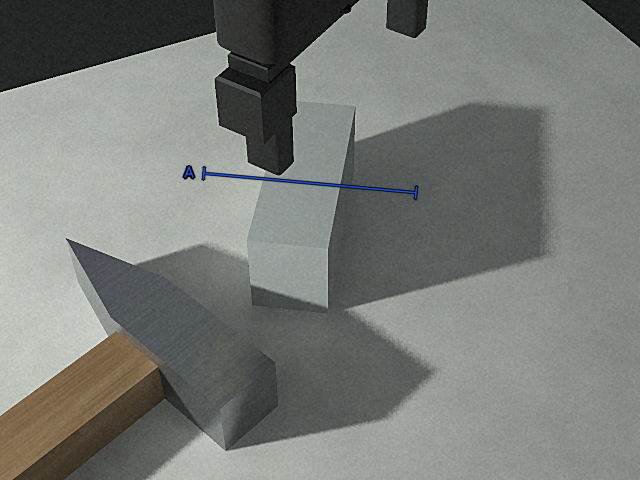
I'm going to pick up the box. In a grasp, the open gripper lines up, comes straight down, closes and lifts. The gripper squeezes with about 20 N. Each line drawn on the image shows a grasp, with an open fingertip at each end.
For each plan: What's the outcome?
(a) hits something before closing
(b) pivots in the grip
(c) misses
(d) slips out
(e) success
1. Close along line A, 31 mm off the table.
e
